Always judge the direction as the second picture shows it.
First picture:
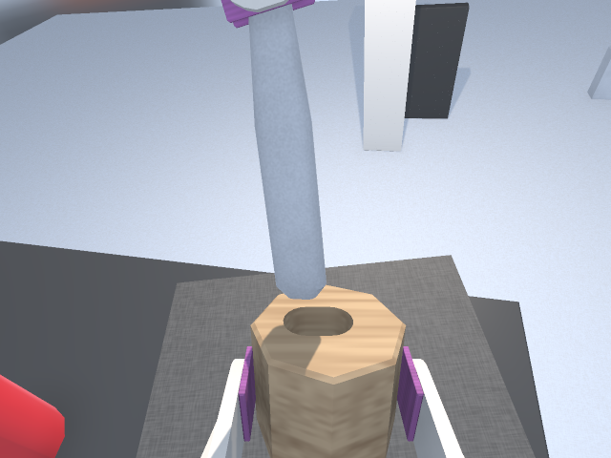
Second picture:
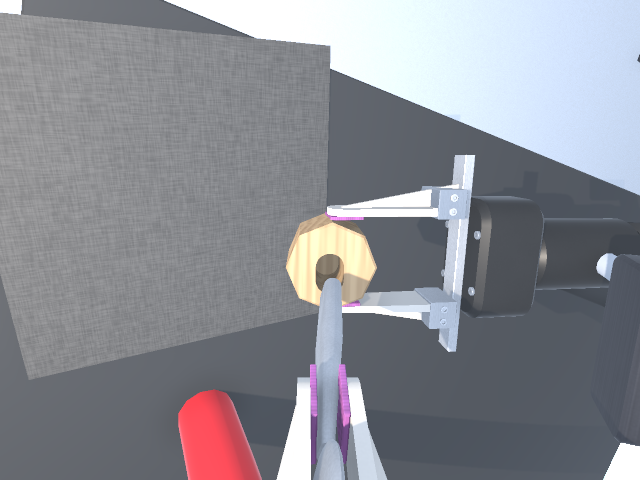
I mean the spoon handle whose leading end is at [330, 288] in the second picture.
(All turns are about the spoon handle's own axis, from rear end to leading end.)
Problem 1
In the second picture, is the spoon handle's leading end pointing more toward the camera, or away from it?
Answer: Away
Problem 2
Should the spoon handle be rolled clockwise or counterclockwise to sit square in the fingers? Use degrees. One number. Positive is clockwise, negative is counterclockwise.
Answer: -15
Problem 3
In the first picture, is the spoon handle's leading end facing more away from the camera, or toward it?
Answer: Away
